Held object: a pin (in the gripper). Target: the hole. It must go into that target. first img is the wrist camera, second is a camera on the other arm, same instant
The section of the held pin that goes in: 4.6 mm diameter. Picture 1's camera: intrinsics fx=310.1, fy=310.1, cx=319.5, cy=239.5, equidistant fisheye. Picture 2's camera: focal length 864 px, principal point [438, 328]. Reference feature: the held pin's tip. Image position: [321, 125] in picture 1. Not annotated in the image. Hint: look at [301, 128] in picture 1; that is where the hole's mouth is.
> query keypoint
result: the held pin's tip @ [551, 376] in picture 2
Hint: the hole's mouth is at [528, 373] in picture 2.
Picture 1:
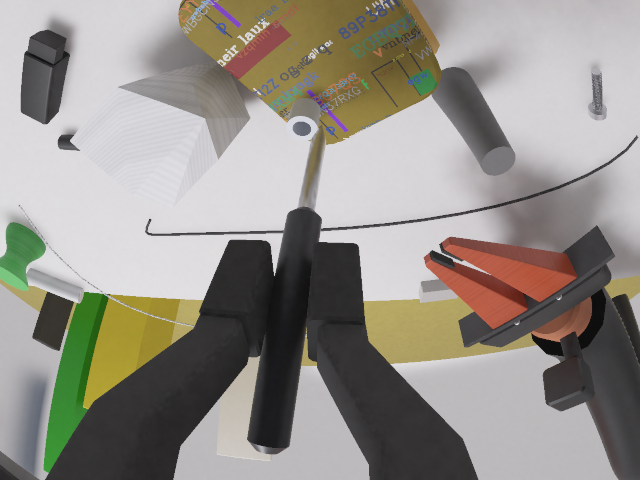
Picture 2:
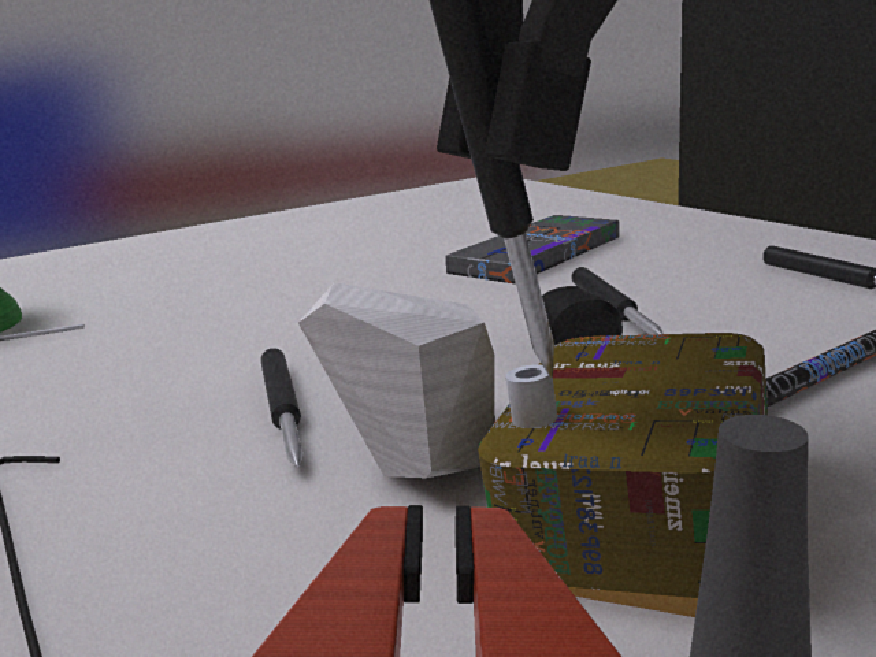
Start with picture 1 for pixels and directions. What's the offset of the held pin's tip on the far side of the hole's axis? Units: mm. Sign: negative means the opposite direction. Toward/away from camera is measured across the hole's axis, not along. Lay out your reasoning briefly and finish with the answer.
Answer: Picture 1: tip at [321, 125], hole at [301, 128]
Picture 2: tip at [551, 376], hole at [528, 373]
Let g be the gap along the axis, d the offset away from picture 1's camera, and s the offset to the right in picture 1
s ≈ 5.9 mm
In picture 1 it looks -2.2 mm out along the axis: 0.62 g + 0.79 d - 0.04 s = -2.2
In picture 2 it looks -1.4 mm out along the axis: 0.94 g - 0.13 d - 0.32 s = -1.4
Solving: g = 0.2 mm, d = -2.6 mm
So: -2.6
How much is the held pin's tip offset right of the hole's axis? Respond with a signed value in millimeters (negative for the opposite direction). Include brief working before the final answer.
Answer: Tip at [321, 125], hole at [301, 128]
Gap along the axis ≈ 0.2 mm
Pushed straight in, it lands at [321, 125]
Its miss has a component of 18.9 px right
Scale that way ≈ 3.18 px/mm
Offset = 18.9 / 3.18 = 5.9 mm
So: +5.9
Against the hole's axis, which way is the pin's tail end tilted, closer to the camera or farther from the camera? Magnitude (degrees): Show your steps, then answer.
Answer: If it were straight, the pin would be seen about 37° from end-on
It's seen about 43° from end-on
Its tail end leans 43 - 37 = 6° farther from the camera, so its tip points closer to the camera
So: Farther, 6 degrees
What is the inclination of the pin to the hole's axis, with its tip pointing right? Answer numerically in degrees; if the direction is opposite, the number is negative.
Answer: +2
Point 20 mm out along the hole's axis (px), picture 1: [292, 172]
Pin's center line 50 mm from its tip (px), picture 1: [293, 279]
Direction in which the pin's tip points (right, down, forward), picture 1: [0.13, -0.89, 0.44]
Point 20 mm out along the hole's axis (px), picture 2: [516, 285]
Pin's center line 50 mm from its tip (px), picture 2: [492, 147]
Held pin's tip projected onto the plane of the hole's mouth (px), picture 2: [551, 377]
